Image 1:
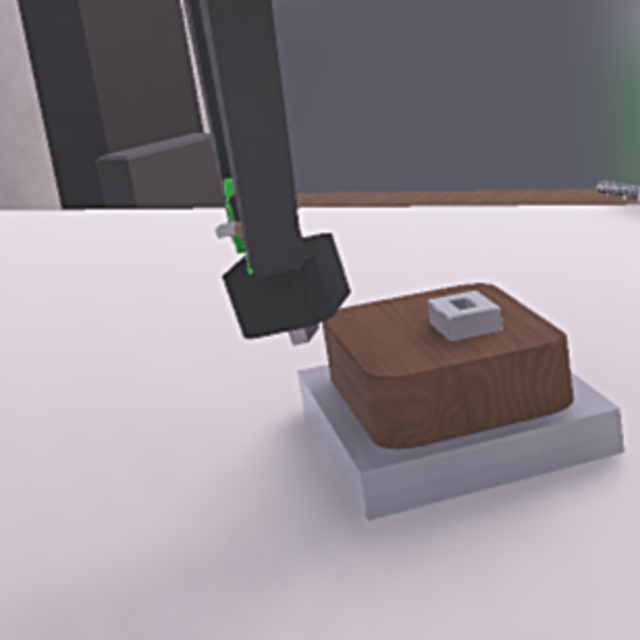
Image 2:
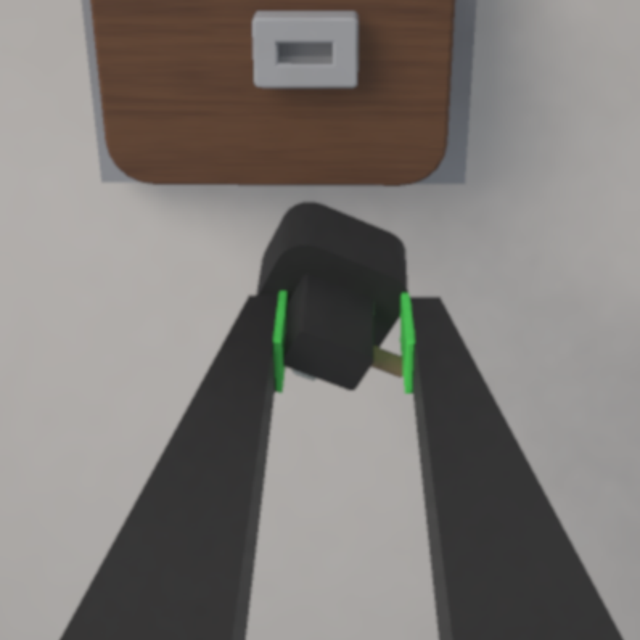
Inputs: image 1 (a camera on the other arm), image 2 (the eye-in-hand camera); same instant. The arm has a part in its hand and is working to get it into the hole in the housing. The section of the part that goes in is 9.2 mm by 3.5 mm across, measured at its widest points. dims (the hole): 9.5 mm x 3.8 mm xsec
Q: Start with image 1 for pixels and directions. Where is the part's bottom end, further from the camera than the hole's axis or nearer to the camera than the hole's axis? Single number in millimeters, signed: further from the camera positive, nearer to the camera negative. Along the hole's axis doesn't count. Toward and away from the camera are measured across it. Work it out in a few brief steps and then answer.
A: Image 1: tip at (306, 337), hole at (462, 303)
Image 2: tip at (334, 241), hole at (305, 53)
Let g be the gap along the axis, d the offset away from image 1's camera, and s the offset to the right in image 1
s ≈ -33.9 mm
In image 1 it looks -2.8 mm out along the axis: 0.96 g + 0.26 d + 0.02 s = -2.8
In image 2 it looks 10.7 mm across the axis (right is positive): -1.0 d + 0.03 s = 10.7
Solving: g = 1.0 mm, d = -11.7 mm
Answer: -11.7

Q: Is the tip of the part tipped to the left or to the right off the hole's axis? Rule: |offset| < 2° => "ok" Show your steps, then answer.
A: Tip at (306, 337)
10 mm back along its center line: (291, 293)
If it were straight, that would be at (299, 291)
The difference has a component of 7.5 px to the left
At about 5.01 px/mm, that's 7.5 / 5.01 = 1.5 mm
Its tail end leans asin(1.5 / 10) = 9° that way, so its tip points to the right
Answer: right

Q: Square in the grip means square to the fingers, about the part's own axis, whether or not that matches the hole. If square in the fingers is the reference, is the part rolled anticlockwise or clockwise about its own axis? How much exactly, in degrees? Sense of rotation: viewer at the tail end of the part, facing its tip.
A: 25° clockwise

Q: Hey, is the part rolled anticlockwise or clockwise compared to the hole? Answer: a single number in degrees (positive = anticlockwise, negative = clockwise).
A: -25

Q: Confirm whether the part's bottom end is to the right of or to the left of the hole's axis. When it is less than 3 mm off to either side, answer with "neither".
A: left

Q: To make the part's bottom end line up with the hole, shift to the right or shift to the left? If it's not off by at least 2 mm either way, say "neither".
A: right

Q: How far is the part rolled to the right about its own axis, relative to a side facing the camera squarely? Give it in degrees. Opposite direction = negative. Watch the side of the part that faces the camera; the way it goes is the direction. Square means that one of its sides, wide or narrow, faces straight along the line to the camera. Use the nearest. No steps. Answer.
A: -21

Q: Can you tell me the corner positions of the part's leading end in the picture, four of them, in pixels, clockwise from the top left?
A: (304, 331), (319, 328), (308, 342), (293, 346)

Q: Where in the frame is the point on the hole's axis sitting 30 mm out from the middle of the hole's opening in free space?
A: (445, 173)

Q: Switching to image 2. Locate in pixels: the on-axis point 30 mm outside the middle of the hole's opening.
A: (296, 108)

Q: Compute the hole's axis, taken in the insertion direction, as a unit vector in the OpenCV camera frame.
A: [0.02, -0.42, 0.91]

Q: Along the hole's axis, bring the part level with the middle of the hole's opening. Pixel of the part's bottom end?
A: (334, 239)

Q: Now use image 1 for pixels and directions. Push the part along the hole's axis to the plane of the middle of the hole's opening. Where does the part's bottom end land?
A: (307, 341)

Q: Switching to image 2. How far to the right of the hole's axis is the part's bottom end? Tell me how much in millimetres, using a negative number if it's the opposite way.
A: 7.6

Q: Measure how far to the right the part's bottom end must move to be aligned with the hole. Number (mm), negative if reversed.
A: -7.6
